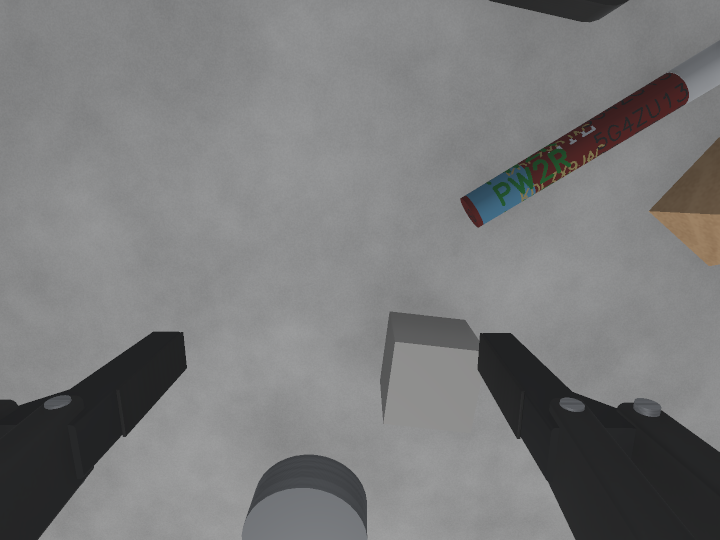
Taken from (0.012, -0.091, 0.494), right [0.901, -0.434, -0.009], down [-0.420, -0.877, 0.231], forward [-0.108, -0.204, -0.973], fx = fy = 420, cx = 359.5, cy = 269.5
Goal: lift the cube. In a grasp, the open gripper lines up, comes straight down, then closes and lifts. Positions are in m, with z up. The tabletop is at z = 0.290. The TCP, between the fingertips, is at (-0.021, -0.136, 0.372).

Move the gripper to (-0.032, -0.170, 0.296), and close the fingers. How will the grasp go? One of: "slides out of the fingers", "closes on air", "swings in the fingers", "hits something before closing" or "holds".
hits something before closing

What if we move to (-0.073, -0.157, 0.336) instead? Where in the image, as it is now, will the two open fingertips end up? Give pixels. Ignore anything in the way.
(142, 405) and (360, 406)

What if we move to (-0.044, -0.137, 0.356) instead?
(150, 361) and (408, 362)
